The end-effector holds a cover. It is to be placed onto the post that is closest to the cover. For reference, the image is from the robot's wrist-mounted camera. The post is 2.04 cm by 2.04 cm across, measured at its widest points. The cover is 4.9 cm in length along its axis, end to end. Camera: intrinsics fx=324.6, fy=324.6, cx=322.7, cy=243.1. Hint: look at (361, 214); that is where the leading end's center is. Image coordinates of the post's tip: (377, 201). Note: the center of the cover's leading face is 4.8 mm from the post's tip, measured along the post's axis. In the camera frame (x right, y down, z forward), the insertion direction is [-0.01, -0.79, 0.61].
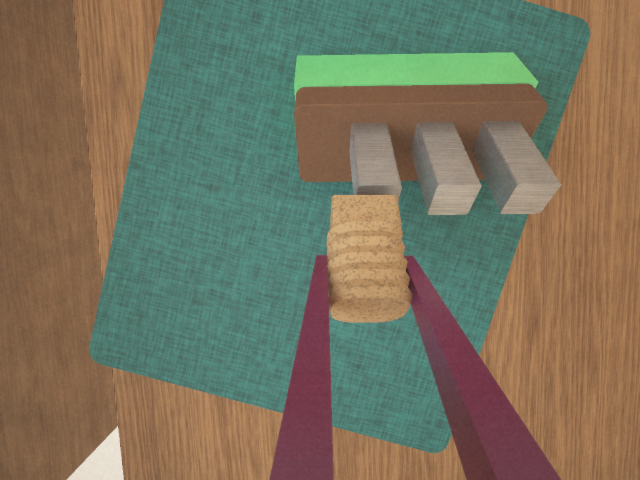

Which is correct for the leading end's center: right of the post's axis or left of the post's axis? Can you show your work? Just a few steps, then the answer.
Leading end at (361, 214), post at (377, 201)
Gap along the axis ≈ 4.8 mm
Pushed straight on, it lands at (360, 207)
Its miss has a component of 17.5 px left
Scale that way ≈ 2.07 px/mm
Offset = 17.5 / 2.07 = 8.5 mm
Answer: left

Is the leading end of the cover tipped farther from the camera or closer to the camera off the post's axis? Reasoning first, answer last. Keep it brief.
If it were straight, the cover would be seen about 48° from end-on
It's seen about 54° from end-on
Its back end leans 54 - 48 = 6° farther from the camera, so its leading end points closer to the camera
Answer: closer

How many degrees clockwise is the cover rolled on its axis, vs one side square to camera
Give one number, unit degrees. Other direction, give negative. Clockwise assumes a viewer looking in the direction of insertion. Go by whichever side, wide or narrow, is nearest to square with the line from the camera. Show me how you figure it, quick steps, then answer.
Across its leading end, its midline runs from (330, 214) to (391, 214)
Square to the camera, that would run from (330, 216) to (392, 211)
So it's rolled about 9° clockwise
Answer: 9

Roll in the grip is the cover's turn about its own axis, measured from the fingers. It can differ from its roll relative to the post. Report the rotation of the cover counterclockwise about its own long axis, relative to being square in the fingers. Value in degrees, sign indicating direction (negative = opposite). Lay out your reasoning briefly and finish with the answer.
Across its leading end, its midline runs from (330, 214) to (391, 214)
Square in the fingers, that would run from (330, 214) to (391, 214)
So it's rolled about 0°
Answer: 0

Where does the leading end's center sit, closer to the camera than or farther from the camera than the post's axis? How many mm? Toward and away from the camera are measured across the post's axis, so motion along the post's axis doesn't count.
2.2 mm farther

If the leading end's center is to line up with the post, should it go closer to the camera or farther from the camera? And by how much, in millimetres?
2.2 mm closer
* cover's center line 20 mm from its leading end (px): (364, 249)
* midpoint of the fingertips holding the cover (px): (363, 260)
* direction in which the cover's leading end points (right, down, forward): [-0.01, -0.86, 0.52]
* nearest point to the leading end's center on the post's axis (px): (378, 208)
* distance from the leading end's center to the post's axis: 8.7 mm
